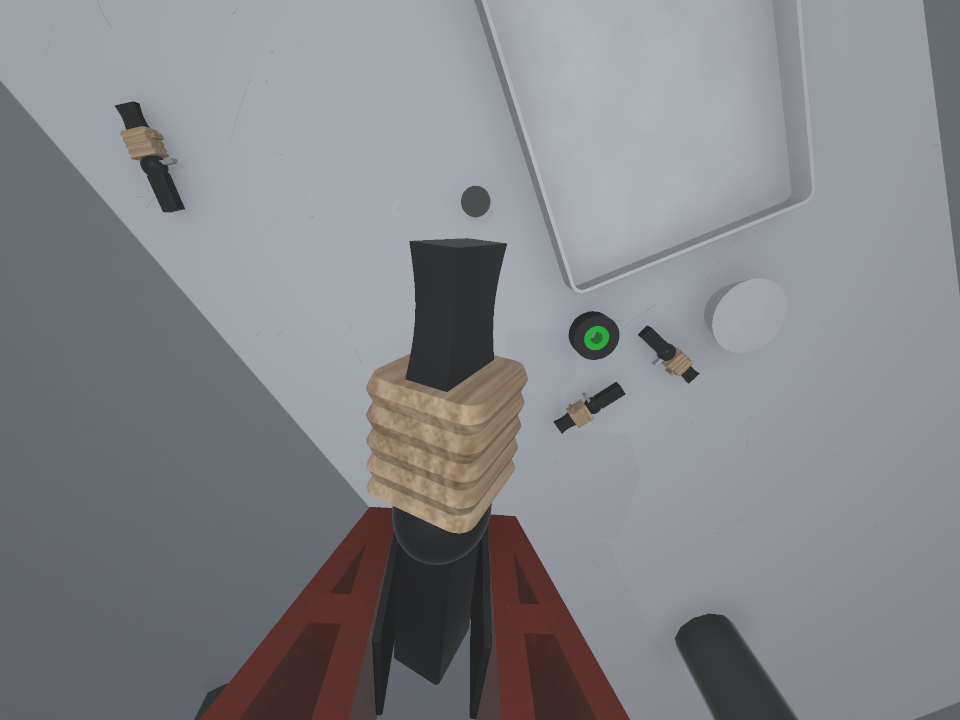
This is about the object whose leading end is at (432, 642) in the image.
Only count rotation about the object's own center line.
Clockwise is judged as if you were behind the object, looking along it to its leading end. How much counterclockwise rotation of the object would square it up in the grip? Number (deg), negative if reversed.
+28
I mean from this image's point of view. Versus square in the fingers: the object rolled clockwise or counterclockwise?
clockwise
